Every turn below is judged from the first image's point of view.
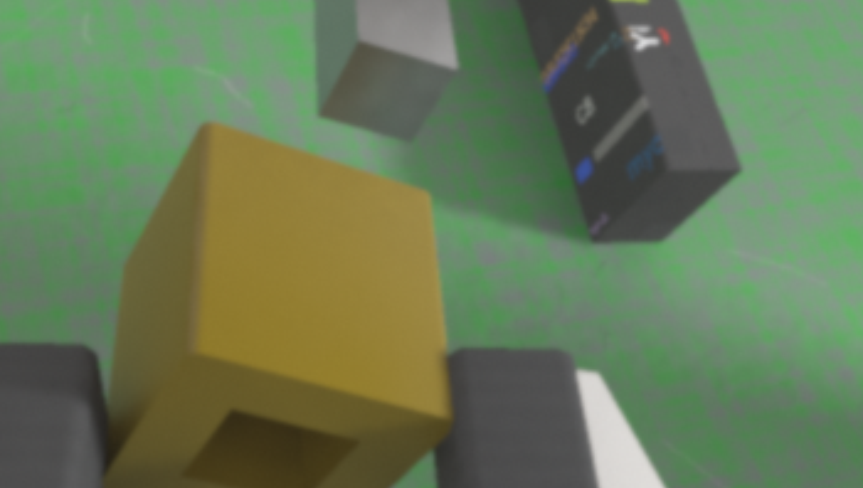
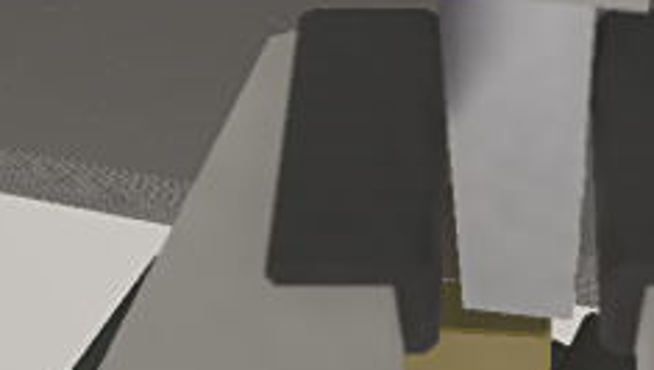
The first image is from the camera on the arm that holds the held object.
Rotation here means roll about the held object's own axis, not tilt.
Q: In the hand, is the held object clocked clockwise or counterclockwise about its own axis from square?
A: clockwise
